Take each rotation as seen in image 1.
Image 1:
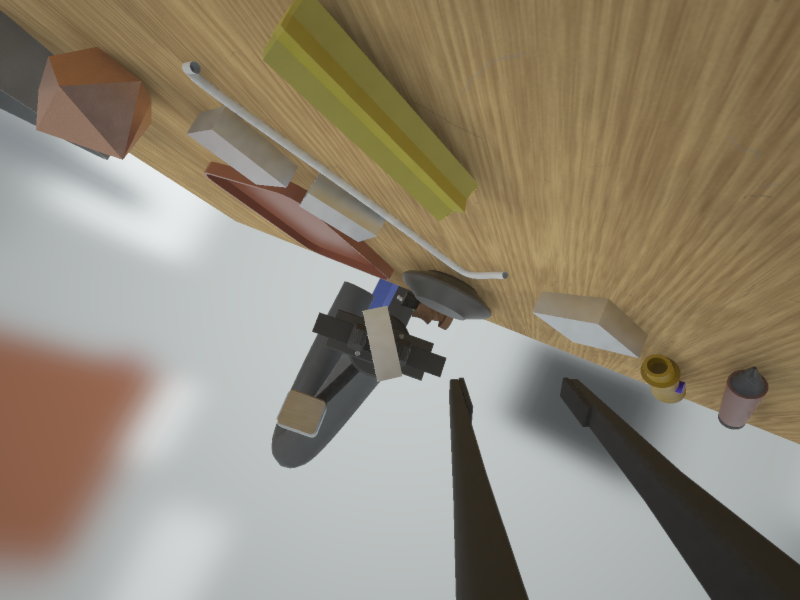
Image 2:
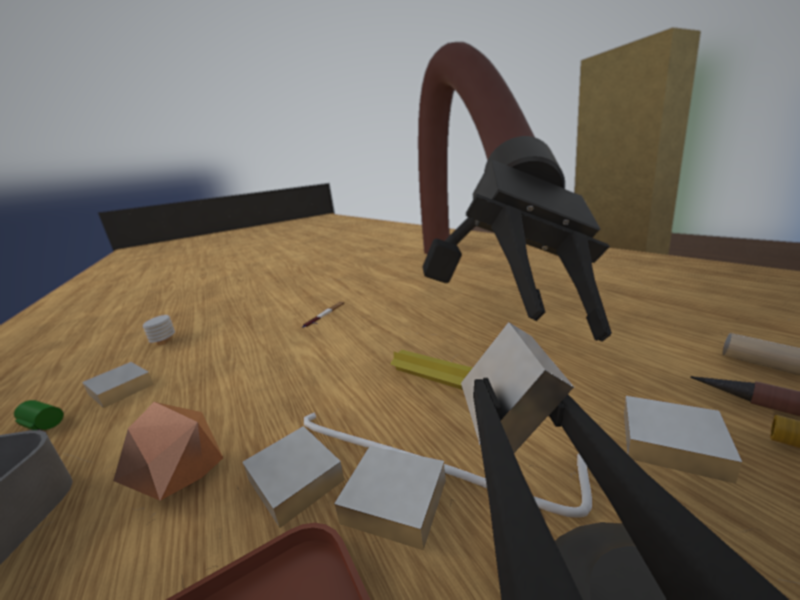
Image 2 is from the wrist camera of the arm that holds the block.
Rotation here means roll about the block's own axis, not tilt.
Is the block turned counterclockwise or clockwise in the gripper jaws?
counterclockwise
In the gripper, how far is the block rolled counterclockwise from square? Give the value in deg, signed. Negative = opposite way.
32
